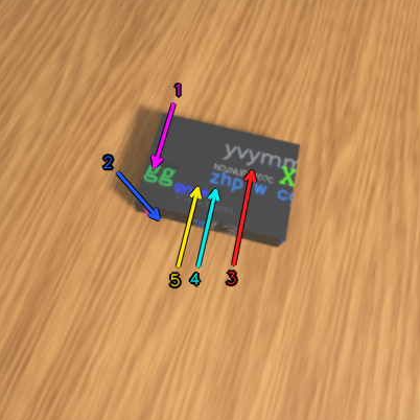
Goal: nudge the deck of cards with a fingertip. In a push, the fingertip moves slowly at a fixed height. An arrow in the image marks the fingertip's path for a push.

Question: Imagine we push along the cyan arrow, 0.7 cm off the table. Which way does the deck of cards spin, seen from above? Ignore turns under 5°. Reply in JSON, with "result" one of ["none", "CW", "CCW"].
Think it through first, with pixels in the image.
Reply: The push goes from (198, 265) to (215, 190).
In the image, it goes mostly up.
The center of mass is at (218, 177).
The push's line passes through the center of mass.
Pushing up, through the center of mass, slides it with almost no turn.
Answer: {"result": "none"}
